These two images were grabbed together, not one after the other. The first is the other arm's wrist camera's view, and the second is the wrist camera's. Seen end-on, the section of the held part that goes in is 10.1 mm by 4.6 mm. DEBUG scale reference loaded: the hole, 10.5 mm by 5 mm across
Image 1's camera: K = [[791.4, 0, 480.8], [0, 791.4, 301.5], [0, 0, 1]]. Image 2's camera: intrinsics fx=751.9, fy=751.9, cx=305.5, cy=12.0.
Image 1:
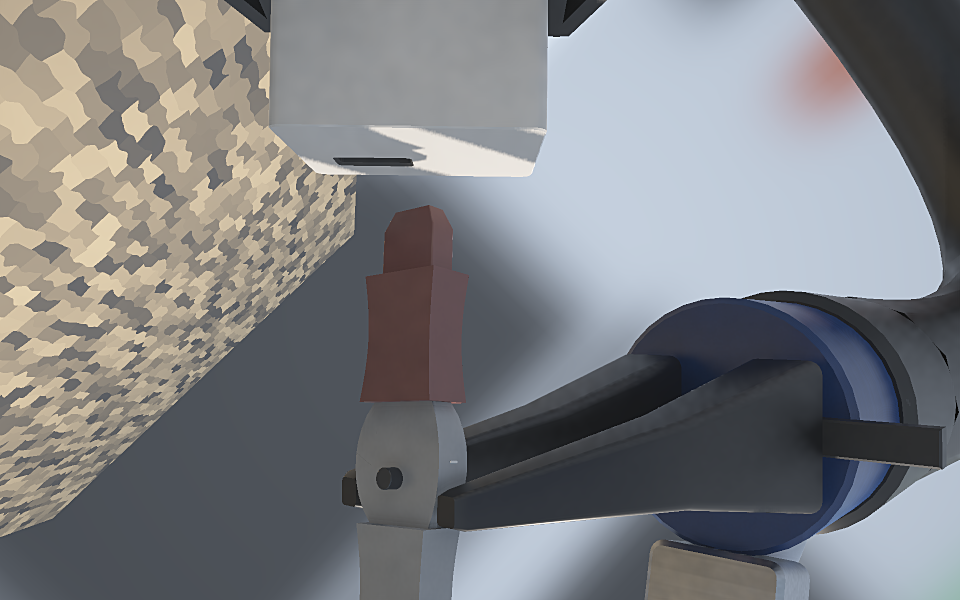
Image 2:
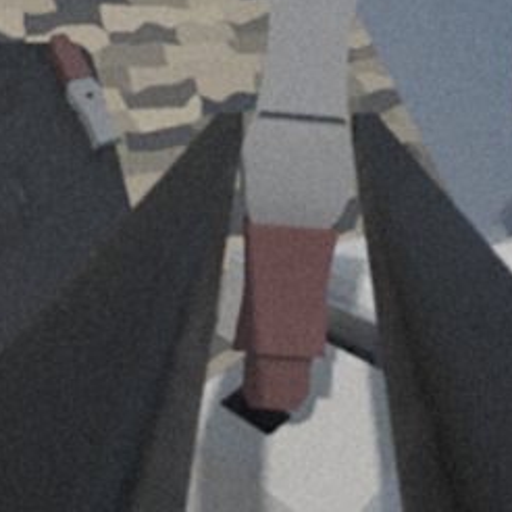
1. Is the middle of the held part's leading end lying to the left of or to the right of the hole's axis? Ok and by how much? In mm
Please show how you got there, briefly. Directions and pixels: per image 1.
Leading end at (419, 211), hole at (374, 161)
Gap along the axis ≈ 6.8 mm
Pushed straight in, it lands at (419, 166)
Its miss has a component of 45.7 px right
Scale that way ≈ 6.75 px/mm
Offset = 45.7 / 6.75 = 6.8 mm
So: right, 6.8 mm
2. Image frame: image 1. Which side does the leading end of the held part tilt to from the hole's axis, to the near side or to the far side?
far side
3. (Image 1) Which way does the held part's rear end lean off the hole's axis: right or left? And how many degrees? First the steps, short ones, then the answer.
Leading end at (419, 211)
50 mm back along its center line: (406, 557)
If it were straight, that would be at (414, 546)
The difference has a component of 8.4 px left
At about 6.98 px/mm, that's 8.4 / 6.98 = 1.2 mm
Its rear end leans asin(1.2 / 50) = 1° that way, so its leading end points right
So: left, 1 degree
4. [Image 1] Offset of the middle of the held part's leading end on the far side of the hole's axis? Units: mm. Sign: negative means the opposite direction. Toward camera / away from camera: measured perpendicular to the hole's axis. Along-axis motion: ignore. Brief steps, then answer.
Image 1: leading end at (419, 211), hole at (374, 161)
Image 2: leading end at (273, 402), hole at (255, 409)
Let g be the gap along the axis, d the offset away from image 1's camera, and s the offset to the right in image 1
s ≈ 6.8 mm
In image 1 it looks 7.1 mm out along the axis: 0.98 g + 0.2 d - 0.01 s = 7.1
In image 2 it looks 2.8 mm across the axis (right is positive): -0.75 d + 0.66 s = 2.8
Solving: g = 6.9 mm, d = 2.3 mm
So: 2.3
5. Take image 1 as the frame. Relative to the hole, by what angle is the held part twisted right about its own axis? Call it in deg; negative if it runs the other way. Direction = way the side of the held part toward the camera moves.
-39
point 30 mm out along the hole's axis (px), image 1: (370, 366)
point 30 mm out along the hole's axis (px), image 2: (253, 241)
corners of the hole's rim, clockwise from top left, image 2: (221, 403), (242, 386), (290, 415), (269, 434)
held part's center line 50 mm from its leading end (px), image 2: (304, 77)
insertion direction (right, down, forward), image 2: [-0.01, 0.97, 0.23]
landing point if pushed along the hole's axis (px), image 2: (273, 440)
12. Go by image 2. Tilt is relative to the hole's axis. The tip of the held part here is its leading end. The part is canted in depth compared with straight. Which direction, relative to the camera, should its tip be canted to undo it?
Away from the camera
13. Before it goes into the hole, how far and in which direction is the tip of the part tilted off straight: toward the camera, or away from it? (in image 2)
7° toward the camera
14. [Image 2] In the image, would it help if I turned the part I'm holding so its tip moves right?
Yes
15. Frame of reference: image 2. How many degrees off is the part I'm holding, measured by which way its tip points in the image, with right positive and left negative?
-5°
